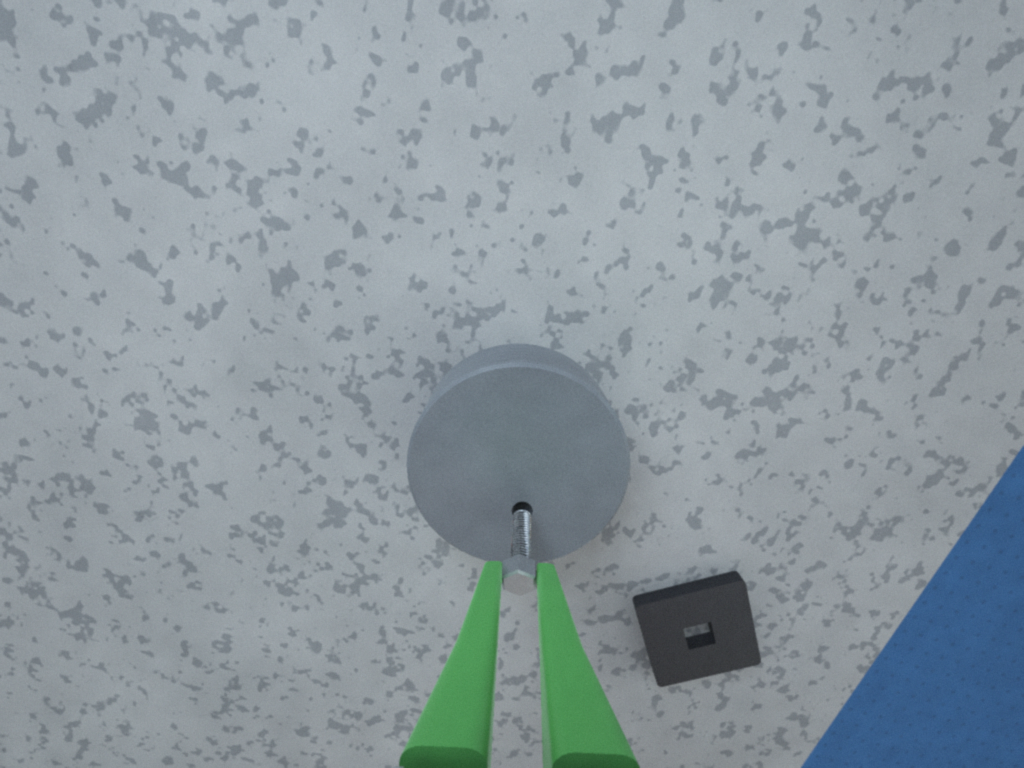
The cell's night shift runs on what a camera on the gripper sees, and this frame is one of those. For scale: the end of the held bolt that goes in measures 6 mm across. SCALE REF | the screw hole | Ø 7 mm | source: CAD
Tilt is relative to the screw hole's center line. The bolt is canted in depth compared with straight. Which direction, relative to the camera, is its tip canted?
Toward the camera
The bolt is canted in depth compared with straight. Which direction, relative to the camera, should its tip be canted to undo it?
Away from the camera
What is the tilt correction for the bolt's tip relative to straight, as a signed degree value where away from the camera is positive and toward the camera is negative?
+12°
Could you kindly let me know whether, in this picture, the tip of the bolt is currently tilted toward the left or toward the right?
The tip is tilted toward the right.
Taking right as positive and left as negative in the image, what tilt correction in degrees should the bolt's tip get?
-3°
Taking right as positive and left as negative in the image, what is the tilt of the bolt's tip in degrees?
3°
